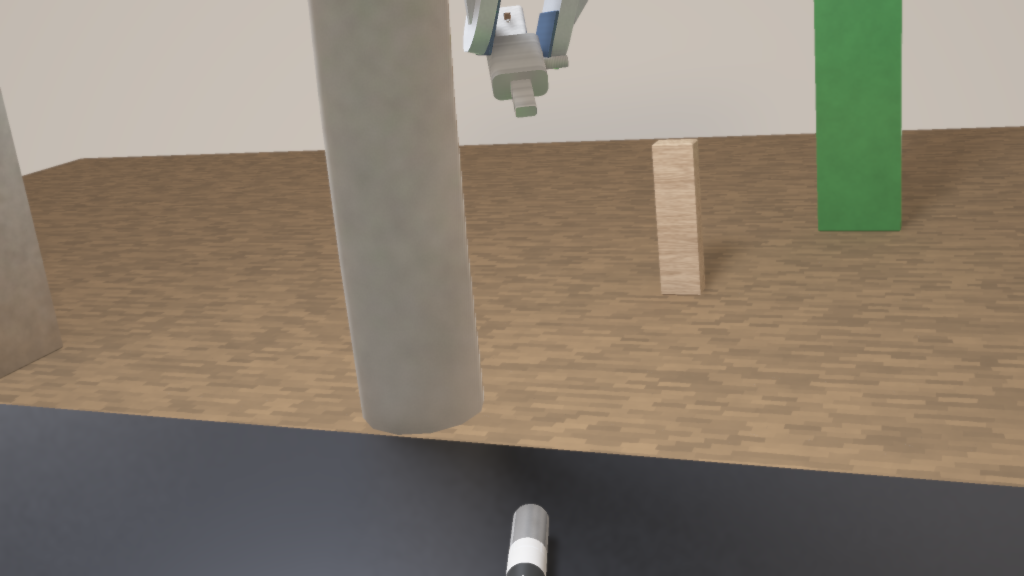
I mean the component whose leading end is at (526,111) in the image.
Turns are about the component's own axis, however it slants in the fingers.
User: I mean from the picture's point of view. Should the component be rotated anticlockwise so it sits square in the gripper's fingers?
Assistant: No

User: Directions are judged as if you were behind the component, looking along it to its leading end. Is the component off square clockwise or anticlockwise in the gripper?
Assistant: Clockwise

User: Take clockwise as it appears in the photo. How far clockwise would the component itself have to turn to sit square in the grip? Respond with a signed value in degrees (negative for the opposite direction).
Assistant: +19

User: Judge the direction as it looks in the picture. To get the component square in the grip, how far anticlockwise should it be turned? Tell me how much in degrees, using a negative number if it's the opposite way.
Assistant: -19
